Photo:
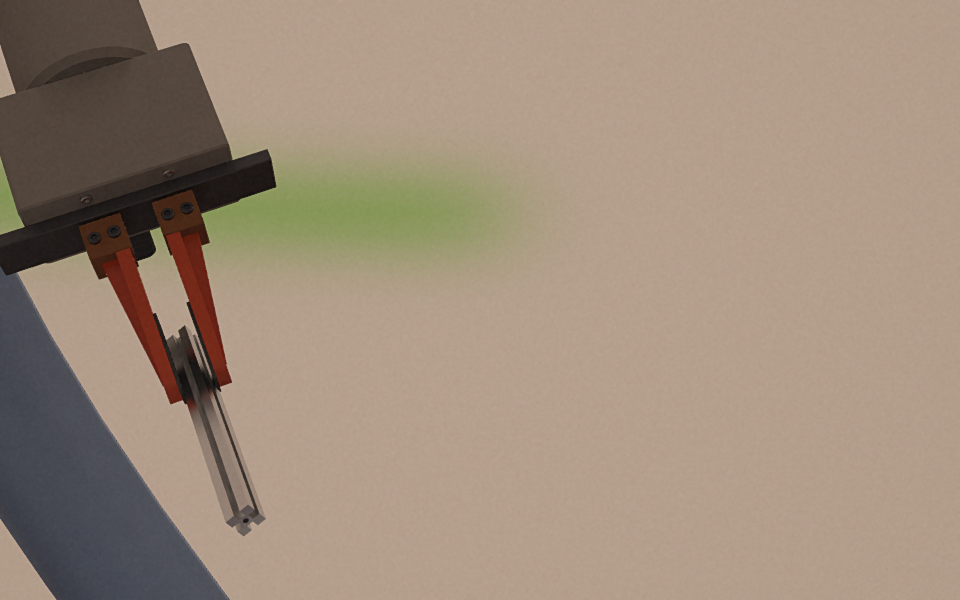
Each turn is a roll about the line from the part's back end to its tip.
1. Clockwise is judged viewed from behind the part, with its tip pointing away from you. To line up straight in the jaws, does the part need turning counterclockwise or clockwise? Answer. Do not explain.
Counterclockwise

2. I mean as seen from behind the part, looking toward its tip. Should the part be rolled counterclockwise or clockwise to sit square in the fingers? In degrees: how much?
Counterclockwise, 24 degrees

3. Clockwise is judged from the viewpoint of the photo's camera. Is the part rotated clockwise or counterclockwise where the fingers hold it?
Counterclockwise
